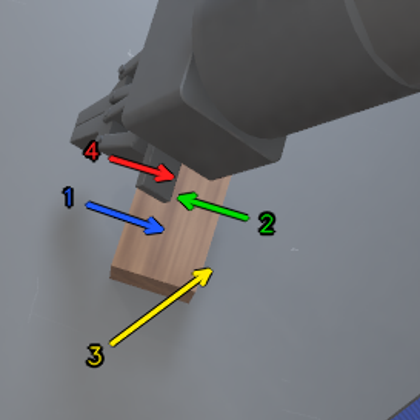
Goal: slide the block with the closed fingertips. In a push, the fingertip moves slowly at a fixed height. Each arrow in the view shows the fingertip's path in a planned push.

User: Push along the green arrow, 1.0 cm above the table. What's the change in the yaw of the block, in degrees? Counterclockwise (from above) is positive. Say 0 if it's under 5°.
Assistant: 27
